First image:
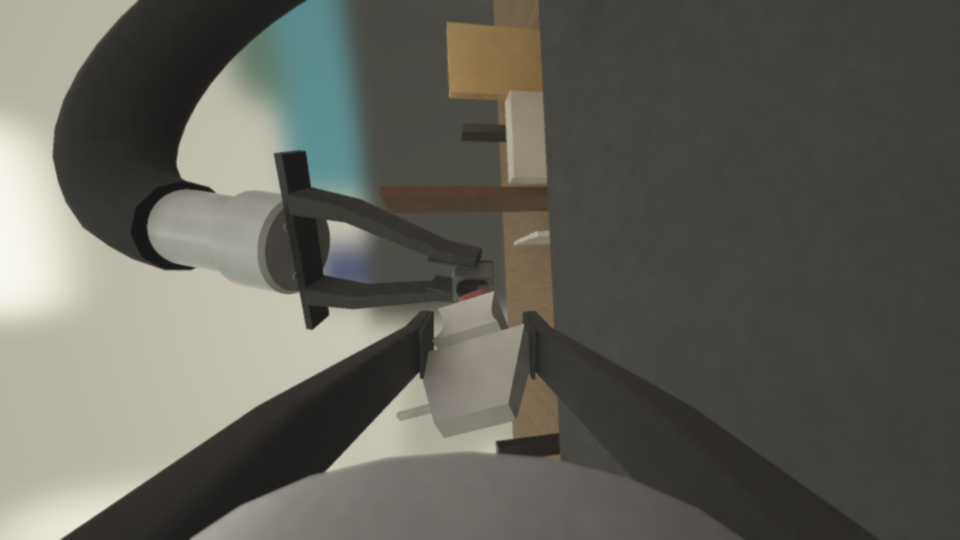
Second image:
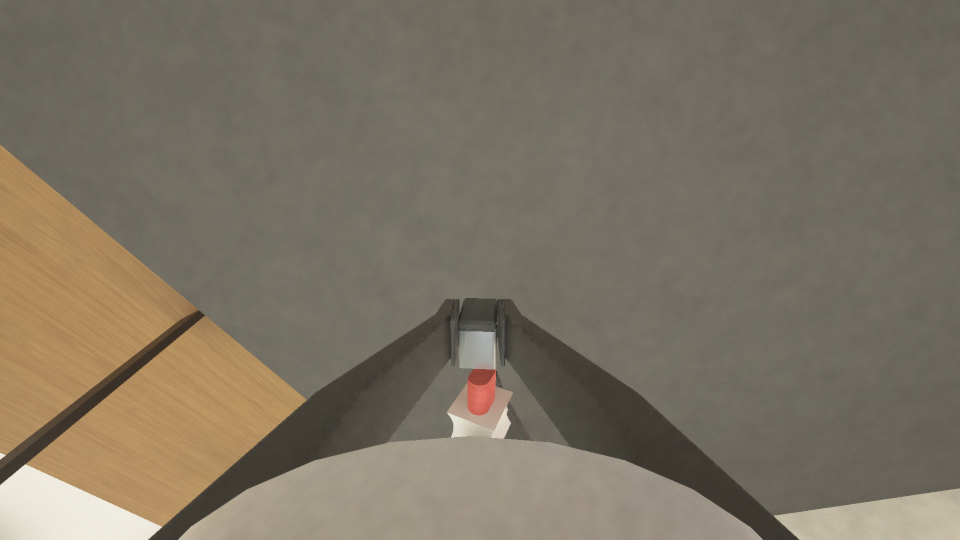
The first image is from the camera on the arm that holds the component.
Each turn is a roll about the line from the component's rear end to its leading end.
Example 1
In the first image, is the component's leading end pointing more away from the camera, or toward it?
Away
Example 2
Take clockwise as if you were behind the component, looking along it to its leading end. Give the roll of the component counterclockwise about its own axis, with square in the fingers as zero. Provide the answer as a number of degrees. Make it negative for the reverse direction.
20
